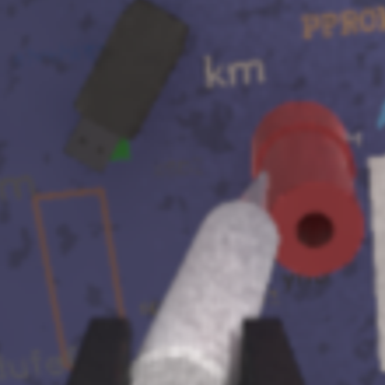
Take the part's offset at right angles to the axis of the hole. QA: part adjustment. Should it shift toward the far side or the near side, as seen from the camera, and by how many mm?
Far side, 17.3 mm

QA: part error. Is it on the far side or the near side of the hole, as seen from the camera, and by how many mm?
Near side, 17.3 mm

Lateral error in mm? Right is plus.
-9.0 mm

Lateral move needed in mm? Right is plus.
9.0 mm

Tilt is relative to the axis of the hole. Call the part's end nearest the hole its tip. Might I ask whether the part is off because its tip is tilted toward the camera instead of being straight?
No

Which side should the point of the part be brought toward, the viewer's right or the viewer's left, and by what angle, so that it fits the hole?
The viewer's left, 6°

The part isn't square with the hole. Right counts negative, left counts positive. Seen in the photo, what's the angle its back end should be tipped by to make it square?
-6°

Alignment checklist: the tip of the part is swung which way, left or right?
right
